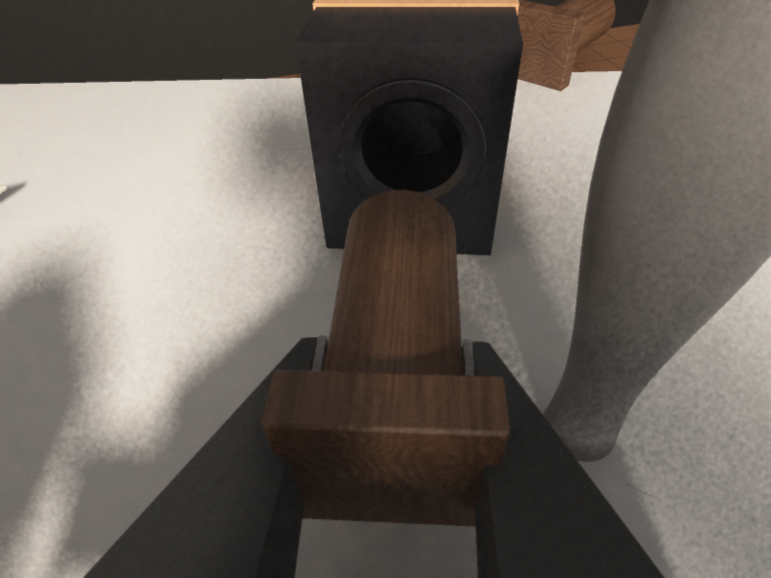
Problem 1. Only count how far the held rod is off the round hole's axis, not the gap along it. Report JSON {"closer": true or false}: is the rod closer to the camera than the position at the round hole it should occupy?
{"closer": false}

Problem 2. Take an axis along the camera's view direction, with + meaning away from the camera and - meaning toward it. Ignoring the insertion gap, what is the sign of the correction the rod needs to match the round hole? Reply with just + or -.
-

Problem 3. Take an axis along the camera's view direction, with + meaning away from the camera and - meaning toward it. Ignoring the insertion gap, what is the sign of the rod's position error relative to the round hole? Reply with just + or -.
+

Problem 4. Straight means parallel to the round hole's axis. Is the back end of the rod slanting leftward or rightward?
It slants rightward.
